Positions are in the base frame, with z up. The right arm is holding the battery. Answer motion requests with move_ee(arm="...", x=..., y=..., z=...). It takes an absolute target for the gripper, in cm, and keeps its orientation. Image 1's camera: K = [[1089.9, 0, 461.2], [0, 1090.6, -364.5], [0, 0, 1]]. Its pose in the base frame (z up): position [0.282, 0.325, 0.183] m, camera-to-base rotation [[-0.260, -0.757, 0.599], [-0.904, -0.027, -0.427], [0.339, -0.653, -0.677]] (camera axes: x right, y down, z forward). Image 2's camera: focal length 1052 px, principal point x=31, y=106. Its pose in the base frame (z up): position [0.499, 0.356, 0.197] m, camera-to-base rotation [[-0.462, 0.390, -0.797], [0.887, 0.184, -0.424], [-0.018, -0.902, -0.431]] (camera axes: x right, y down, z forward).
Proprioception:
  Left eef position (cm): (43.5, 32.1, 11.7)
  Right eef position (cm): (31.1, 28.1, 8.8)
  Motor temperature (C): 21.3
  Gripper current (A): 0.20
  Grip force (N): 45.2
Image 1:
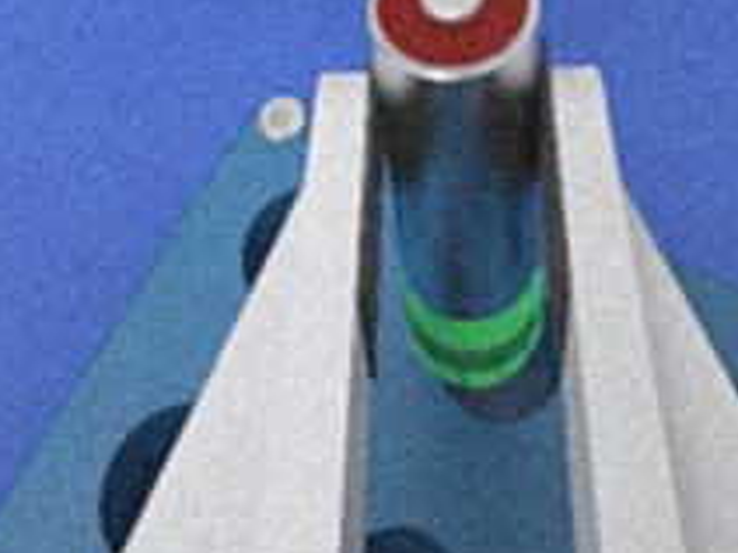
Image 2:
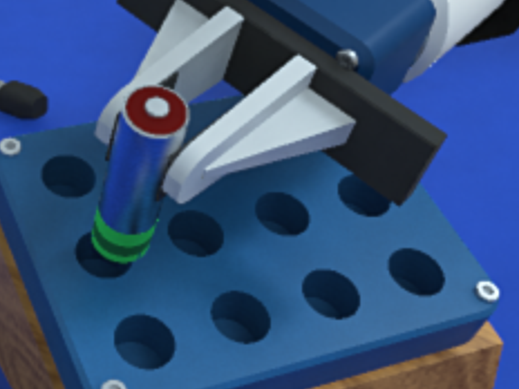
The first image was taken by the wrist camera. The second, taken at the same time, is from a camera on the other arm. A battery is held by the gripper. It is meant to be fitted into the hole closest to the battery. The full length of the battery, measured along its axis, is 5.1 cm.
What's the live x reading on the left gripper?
43.5 cm
